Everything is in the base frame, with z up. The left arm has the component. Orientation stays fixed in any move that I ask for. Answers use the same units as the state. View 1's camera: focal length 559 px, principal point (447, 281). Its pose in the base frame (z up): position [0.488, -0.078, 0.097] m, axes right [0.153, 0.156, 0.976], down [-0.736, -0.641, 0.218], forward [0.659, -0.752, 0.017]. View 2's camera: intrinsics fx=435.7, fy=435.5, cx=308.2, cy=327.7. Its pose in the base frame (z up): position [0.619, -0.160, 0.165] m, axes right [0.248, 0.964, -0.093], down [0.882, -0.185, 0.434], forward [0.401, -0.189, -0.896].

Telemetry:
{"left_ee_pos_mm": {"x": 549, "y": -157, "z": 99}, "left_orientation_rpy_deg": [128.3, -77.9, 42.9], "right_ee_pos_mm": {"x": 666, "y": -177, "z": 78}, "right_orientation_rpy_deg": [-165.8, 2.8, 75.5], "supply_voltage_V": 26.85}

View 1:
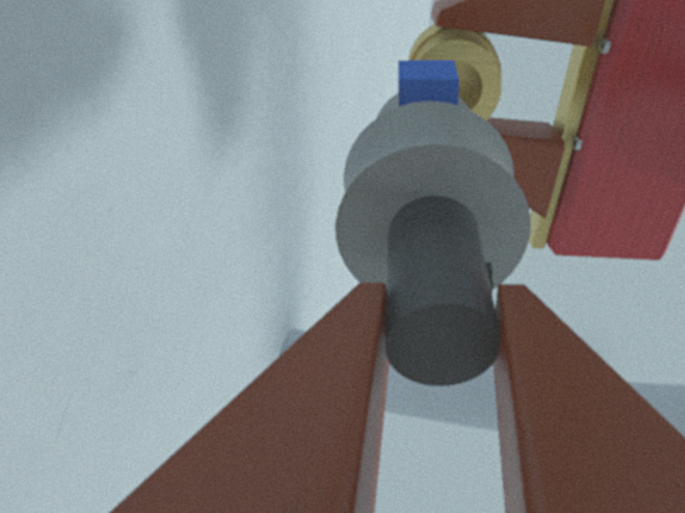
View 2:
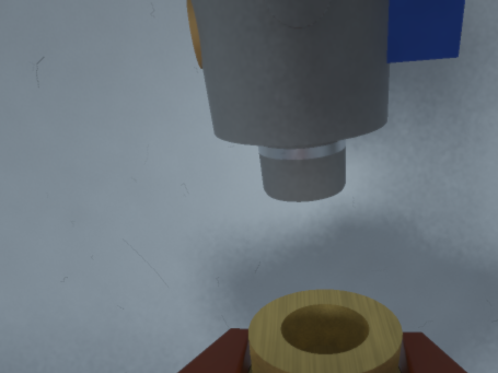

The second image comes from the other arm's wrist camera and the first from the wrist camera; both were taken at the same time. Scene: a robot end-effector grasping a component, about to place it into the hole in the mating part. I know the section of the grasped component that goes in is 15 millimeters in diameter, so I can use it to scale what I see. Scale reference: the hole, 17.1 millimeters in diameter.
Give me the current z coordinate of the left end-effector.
99 mm

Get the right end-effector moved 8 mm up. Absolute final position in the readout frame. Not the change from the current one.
{"x": 666, "y": -177, "z": 86}

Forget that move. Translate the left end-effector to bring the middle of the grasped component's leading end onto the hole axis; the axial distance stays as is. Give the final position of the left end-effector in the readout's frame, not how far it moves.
{"x": 552, "y": -153, "z": 109}
